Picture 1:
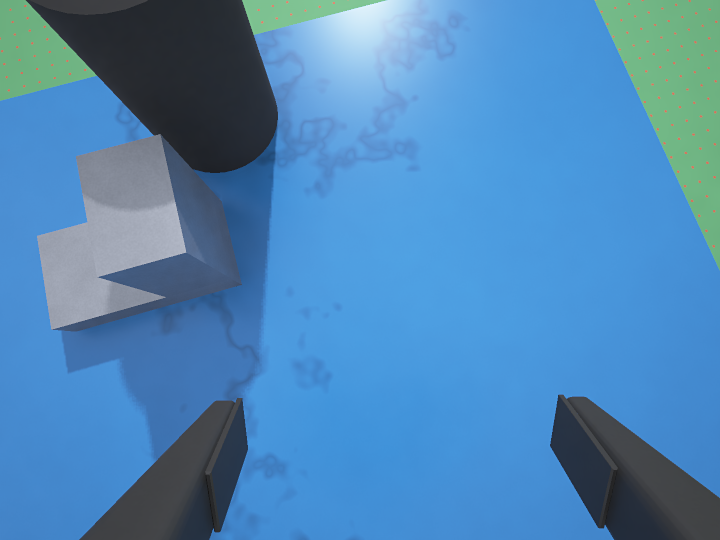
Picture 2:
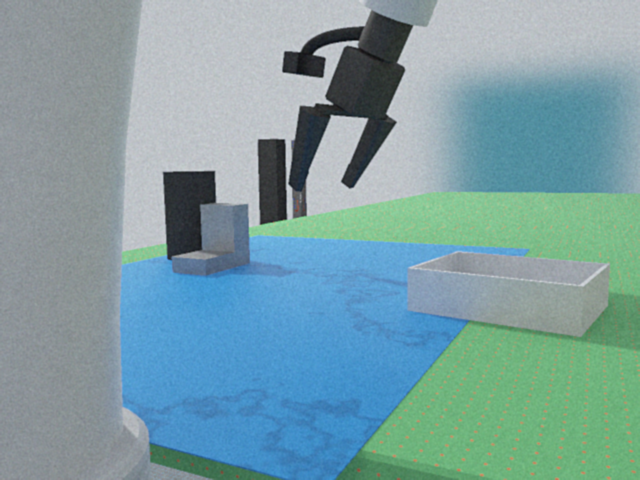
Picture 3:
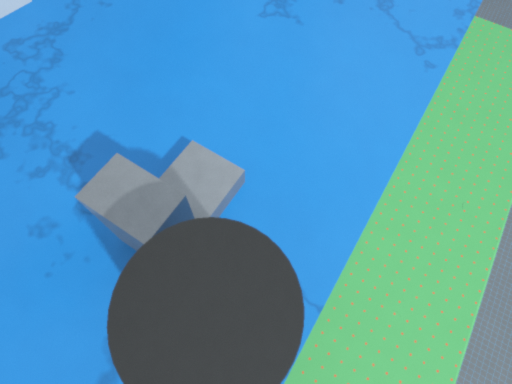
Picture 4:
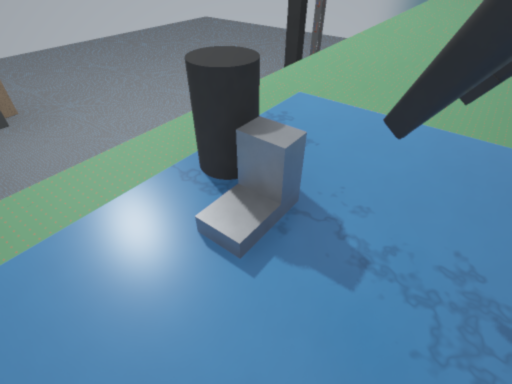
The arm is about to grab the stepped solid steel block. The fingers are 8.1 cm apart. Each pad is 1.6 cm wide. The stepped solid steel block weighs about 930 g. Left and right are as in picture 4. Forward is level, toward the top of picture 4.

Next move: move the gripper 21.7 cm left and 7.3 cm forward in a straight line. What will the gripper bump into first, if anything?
The cylinder
